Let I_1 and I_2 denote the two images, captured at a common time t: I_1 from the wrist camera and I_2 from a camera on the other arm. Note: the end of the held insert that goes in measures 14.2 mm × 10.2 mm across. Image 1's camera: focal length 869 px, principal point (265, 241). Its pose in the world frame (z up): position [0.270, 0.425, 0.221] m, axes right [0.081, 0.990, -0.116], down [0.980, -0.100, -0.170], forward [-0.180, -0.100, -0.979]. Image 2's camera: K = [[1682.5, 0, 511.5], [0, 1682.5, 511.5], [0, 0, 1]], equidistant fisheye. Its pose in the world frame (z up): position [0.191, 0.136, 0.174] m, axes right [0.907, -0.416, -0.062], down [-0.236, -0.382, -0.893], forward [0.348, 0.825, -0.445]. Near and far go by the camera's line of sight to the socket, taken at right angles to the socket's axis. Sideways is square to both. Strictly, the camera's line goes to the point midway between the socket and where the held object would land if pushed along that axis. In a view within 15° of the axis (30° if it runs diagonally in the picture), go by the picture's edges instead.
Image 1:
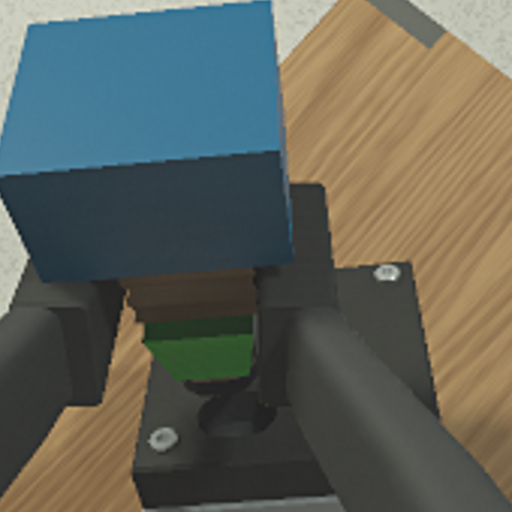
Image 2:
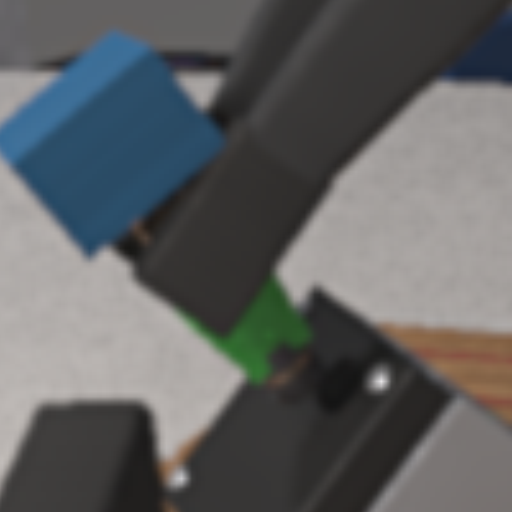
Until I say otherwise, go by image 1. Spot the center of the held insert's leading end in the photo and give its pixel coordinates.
(219, 371)

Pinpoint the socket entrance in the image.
(236, 413)

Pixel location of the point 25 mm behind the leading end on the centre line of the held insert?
(196, 285)

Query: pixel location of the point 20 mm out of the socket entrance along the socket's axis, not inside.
(217, 330)

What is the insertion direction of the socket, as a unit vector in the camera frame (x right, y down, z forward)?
[0.14, 0.81, 0.58]

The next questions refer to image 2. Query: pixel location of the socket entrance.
(339, 384)

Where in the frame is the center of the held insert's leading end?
(299, 382)

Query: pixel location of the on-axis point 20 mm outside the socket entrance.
(254, 325)

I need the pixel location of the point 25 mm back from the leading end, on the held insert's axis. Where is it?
(213, 277)

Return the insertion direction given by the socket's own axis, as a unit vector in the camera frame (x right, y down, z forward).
[0.68, 0.48, 0.56]

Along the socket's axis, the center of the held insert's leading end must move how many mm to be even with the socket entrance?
7.5 mm

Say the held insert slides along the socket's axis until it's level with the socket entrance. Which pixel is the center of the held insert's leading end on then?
(331, 404)

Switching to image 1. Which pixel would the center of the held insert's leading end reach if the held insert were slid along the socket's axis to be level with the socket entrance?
(226, 400)

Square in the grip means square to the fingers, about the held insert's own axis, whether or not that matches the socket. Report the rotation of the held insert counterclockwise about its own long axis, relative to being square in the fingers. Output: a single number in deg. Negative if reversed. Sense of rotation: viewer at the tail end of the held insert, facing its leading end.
2

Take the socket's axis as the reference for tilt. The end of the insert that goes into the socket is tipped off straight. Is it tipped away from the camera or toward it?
away

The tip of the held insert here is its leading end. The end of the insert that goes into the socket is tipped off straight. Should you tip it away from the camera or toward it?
toward

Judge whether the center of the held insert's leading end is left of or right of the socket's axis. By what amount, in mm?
1.3 mm left

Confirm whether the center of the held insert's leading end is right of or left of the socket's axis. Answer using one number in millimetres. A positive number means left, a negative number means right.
1.3

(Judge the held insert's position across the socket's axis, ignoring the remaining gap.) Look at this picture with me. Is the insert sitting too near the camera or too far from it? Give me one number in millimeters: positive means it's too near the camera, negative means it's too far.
-3.8 mm

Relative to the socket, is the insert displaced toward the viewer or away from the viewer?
Away from the viewer

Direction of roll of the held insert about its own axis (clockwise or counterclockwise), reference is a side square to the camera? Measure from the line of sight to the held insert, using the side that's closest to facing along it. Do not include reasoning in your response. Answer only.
Clockwise
